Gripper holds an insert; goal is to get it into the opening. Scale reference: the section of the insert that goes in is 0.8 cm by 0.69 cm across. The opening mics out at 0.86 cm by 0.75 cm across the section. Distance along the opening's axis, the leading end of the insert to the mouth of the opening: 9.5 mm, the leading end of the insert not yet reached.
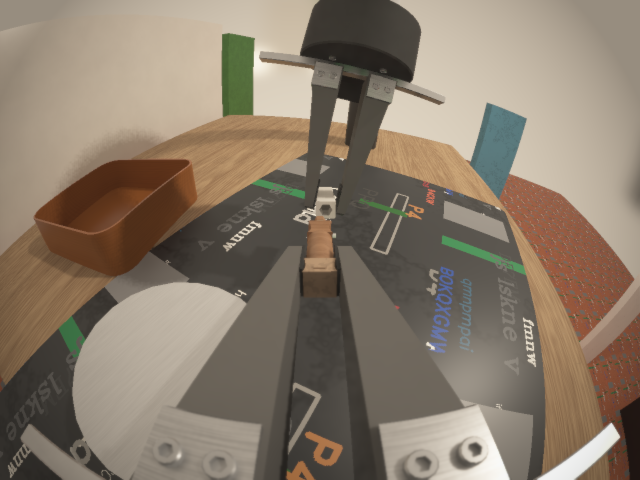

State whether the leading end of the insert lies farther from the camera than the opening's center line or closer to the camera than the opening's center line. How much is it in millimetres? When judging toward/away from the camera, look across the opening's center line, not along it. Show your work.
Tip at (319, 221), opening at (325, 209)
Gap along the axis ≈ 9.5 mm
Pushed straight in, it lands at (319, 216)
Its miss has a component of 6.6 px farther from the camera
Scale that way ≈ 1.47 px/mm
Offset = 6.6 / 1.47 = 4.5 mm
Answer: 4.5 mm farther
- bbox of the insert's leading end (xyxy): [313, 216, 325, 226]
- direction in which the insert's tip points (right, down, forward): [0.00, -0.39, 0.92]
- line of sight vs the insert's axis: 19°
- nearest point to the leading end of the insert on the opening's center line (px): (326, 214)
